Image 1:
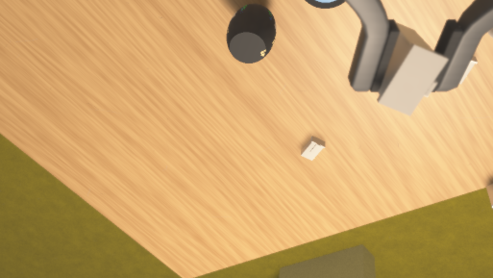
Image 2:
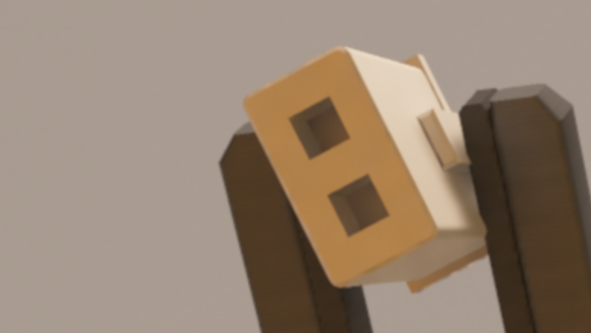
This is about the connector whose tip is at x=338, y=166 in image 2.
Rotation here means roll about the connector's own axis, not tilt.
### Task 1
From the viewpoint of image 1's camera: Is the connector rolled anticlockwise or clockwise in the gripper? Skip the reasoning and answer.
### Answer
clockwise

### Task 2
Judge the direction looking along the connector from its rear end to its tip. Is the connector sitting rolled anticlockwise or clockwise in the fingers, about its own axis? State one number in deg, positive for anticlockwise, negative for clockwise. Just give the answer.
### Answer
-21

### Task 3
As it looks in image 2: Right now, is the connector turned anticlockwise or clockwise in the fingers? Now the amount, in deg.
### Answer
21° anticlockwise

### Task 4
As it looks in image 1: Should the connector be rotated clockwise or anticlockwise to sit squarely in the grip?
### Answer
anticlockwise
